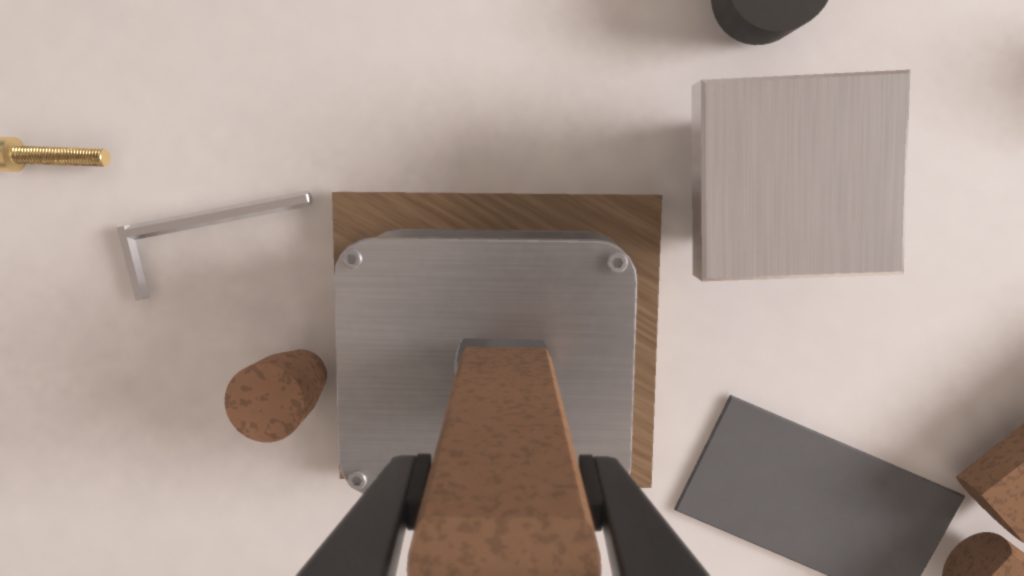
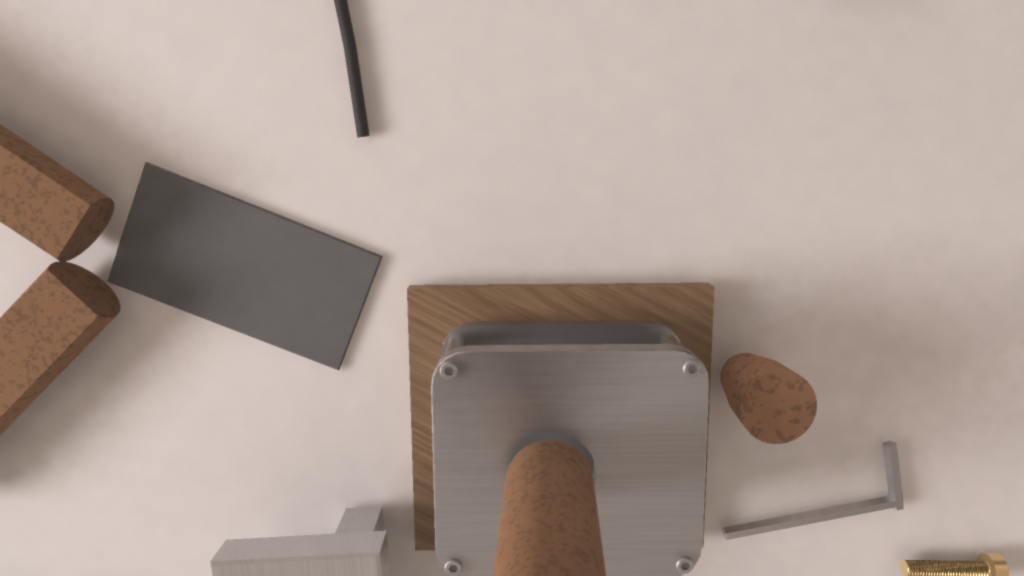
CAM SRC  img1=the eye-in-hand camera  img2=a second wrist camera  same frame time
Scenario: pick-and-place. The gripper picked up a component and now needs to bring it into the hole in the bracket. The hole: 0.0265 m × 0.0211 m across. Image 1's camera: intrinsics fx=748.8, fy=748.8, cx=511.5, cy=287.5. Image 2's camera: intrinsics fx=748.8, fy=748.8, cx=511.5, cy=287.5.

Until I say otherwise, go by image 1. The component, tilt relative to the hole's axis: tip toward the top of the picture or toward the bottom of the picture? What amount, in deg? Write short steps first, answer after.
Tip at (505, 374)
50 mm back along its center line: (505, 438)
If it were straight, that would be at (490, 439)
The difference has a component of 0.7 px toward the top of the picture
At about 4.85 px/mm, that's 0.7 / 4.85 = 0.1 mm
Its rear end leans asin(0.1 / 50) = 0° that way
Final answer: 0°
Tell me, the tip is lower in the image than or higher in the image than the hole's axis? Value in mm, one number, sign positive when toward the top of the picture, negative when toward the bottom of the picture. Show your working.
Tip at (505, 374), hole at (502, 367)
Gap along the axis ≈ 5.6 mm
Pushed straight in, it lands at (506, 368)
Its miss has a component of 1.6 px toward the bottom of the picture
Scale that way ≈ 3.59 px/mm
Offset = 1.6 / 3.59 = 0.4 mm
Final answer: -0.4
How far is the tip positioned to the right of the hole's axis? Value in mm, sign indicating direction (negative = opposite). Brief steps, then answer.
Tip at (505, 374), hole at (502, 367)
Gap along the axis ≈ 5.6 mm
Pushed straight in, it lands at (506, 368)
Its miss has a component of 4.1 px to the right
Scale that way ≈ 3.68 px/mm
Offset = 4.1 / 3.68 = 1.1 mm
Final answer: 1.1
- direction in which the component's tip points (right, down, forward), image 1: [-0.01, -0.14, 0.99]
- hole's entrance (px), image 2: (552, 475)
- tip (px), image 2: (549, 481)
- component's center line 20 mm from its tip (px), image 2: (549, 514)
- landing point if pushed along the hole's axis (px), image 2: (548, 473)
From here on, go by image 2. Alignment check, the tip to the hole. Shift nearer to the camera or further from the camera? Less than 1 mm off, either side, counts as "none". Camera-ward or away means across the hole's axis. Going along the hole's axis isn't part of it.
none
